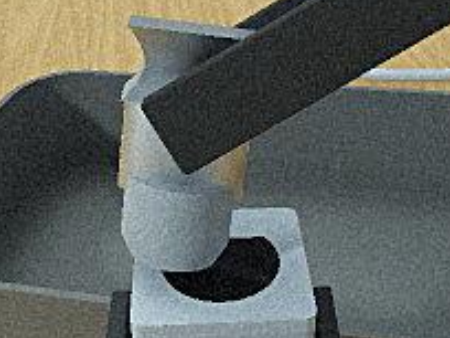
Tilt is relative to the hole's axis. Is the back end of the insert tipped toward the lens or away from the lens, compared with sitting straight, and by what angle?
Away from the lens, 15°

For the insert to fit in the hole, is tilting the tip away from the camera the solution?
Yes

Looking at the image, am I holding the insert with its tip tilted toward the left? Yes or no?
Yes

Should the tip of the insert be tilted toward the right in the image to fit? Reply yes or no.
yes

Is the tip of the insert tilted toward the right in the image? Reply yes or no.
no

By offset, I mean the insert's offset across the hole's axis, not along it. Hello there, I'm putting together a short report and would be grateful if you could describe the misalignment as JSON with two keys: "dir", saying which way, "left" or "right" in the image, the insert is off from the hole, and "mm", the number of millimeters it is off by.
{"dir": "left", "mm": 9}

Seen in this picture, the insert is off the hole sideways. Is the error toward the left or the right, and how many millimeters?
Toward the left, 9 mm

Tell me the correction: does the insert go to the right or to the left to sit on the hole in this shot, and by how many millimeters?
To the right, 9 millimeters
